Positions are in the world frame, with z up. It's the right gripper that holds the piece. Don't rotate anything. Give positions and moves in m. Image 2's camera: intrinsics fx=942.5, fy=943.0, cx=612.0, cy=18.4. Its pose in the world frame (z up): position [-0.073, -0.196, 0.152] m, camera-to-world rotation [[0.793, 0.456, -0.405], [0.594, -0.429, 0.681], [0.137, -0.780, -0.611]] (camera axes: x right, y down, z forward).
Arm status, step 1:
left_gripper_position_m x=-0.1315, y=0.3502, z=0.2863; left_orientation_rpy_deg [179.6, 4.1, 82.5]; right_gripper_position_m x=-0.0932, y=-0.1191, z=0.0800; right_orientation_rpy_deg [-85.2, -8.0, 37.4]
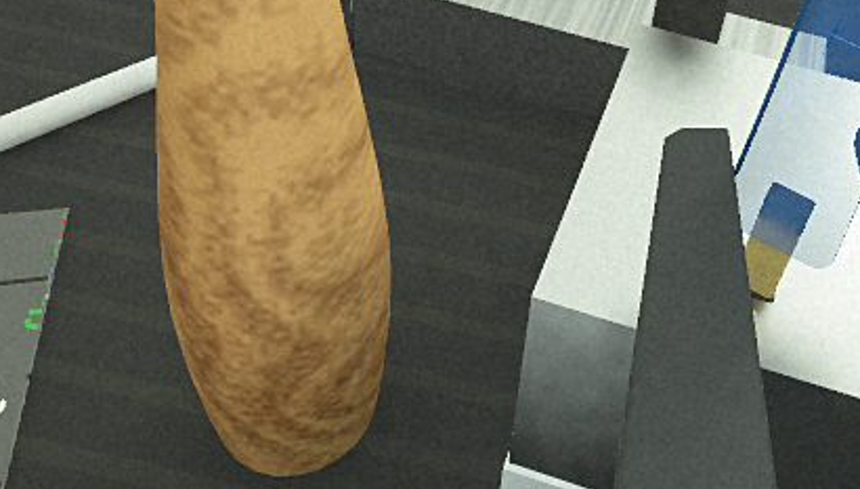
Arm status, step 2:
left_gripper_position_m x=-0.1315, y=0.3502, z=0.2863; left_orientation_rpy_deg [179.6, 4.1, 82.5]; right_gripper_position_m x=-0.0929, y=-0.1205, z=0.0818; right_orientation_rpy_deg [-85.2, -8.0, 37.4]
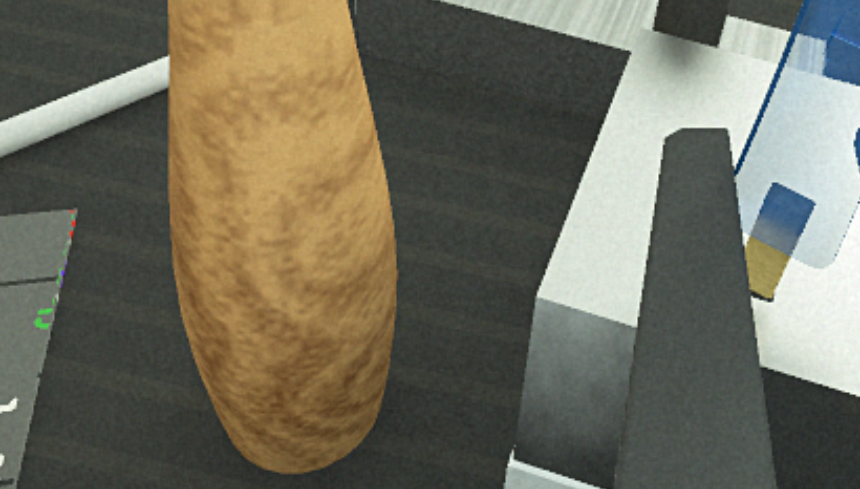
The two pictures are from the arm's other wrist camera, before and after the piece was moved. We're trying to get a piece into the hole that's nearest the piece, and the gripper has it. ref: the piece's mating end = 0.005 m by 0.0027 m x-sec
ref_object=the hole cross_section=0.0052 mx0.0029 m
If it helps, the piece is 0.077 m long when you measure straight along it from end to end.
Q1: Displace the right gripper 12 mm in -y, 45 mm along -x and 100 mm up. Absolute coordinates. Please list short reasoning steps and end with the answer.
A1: Now at x=-0.0929, y=-0.1205, z=0.0818
Move by x=-0.0450, y=-0.0120, z=0.1000
x: -0.0929 - 0.0450 = -0.1379
y: -0.1205 - 0.0120 = -0.1325
z: 0.0818 + 0.1000 = 0.1818
Answer: x=-0.1379, y=-0.1325, z=0.1818
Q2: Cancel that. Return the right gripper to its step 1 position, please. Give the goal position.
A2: x=-0.0932, y=-0.1191, z=0.0800
